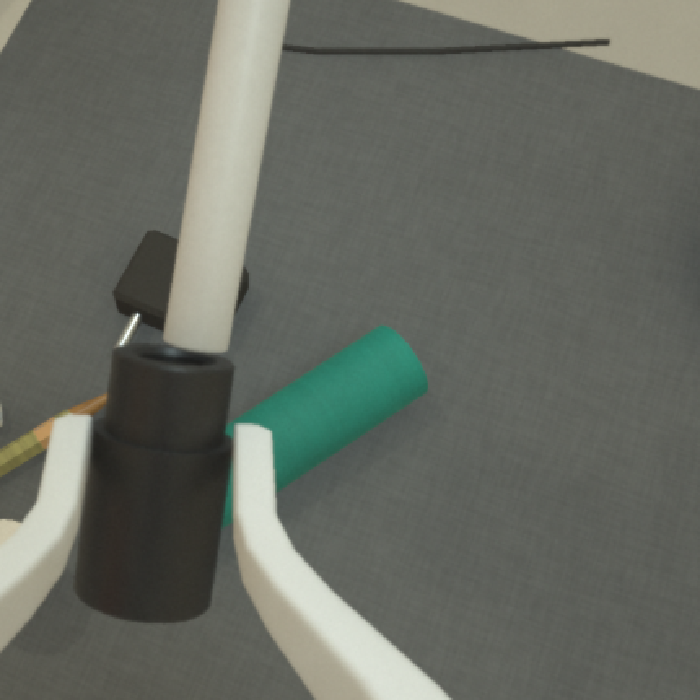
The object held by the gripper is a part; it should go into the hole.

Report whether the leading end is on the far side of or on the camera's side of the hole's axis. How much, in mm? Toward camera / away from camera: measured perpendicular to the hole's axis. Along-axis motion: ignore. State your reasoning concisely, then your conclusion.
Leading end at (195, 343), hole at (174, 356)
Gap along the axis ≈ 1.1 mm
Pushed straight in, it lands at (194, 350)
Its miss has a component of 7.8 px away from the camera
Scale that way ≈ 1.17 px/mm
Offset = 7.8 / 1.17 = 6.7 mm
Answer: far side, 6.7 mm
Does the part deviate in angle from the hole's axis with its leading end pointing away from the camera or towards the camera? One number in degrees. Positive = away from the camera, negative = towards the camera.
2
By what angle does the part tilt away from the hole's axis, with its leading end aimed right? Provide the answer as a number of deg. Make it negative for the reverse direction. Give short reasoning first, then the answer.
Leading end at (195, 343)
30 mm back along its center line: (229, 142)
If it were straight, that would be at (223, 141)
The difference has a component of 6.4 px right
At about 6.93 px/mm, that's 6.4 / 6.93 = 0.9 mm
Its back end leans asin(0.9 / 30) = 2° that way, so its leading end points left
Answer: -2
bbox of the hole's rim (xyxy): [137, 348, 211, 364]
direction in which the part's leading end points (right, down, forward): [-0.16, 0.96, 0.22]
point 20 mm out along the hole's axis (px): (193, 217)
